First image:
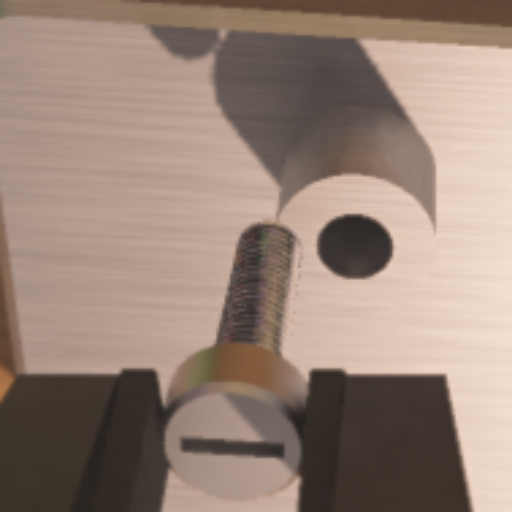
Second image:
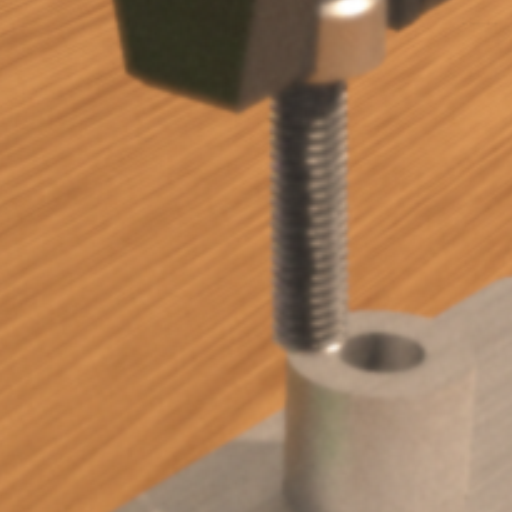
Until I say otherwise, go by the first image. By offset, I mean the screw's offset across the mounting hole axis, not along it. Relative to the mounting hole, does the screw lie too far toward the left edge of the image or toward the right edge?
It lies too far toward the left edge.
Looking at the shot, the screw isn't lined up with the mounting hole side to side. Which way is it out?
Left
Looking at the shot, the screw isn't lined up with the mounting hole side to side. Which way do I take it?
Right
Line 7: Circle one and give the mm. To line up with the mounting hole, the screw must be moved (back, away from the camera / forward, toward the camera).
Back, away from the camera, 0.9 mm
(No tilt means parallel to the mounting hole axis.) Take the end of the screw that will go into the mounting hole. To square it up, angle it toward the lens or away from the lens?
Toward the lens
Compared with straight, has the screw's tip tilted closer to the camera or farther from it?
Farther from the camera.
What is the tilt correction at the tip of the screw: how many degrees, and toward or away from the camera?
2° toward the camera
